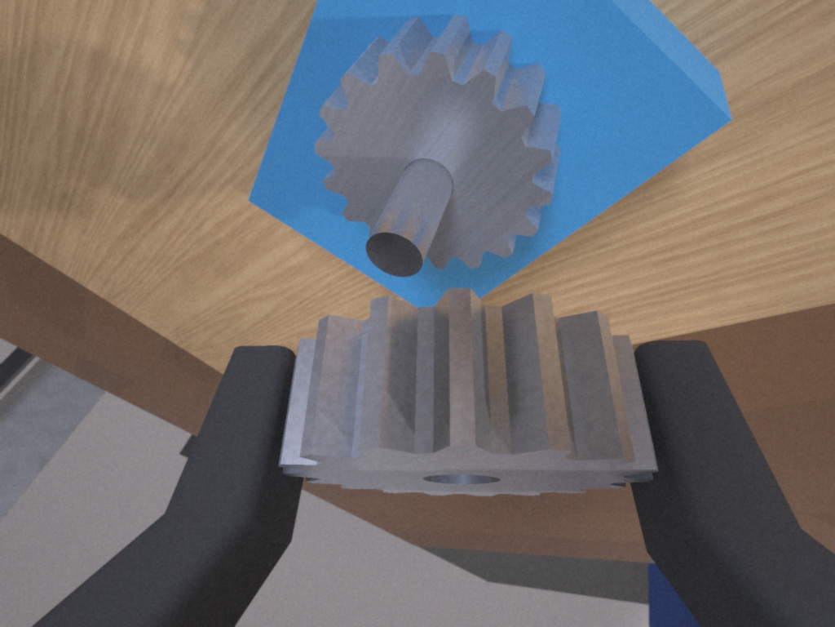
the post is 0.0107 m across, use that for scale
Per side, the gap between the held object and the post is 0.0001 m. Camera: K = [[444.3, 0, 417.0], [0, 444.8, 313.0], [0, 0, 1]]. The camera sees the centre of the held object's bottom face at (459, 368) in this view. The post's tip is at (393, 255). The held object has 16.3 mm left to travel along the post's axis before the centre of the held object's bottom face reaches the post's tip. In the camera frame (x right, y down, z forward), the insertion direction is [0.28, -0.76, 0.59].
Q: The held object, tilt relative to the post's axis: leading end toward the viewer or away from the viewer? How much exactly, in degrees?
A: 8 degrees toward
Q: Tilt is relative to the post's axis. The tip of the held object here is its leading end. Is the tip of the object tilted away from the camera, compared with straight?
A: No
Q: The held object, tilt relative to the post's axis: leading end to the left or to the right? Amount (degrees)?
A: 17 degrees left
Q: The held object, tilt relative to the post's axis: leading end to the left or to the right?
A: left
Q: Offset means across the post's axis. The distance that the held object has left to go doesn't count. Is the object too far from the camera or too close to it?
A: Too far from the camera, by 1.6 mm.
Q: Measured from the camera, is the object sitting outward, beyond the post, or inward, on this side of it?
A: Outward
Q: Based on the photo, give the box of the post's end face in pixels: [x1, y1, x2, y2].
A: [365, 232, 422, 277]
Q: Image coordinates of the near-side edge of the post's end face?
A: (398, 234)
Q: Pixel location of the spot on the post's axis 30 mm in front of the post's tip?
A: (325, 403)
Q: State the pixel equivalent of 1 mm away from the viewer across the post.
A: 3.8
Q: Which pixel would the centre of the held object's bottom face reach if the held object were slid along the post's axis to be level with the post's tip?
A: (479, 293)
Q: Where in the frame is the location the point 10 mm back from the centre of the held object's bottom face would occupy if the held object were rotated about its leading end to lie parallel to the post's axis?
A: (443, 425)
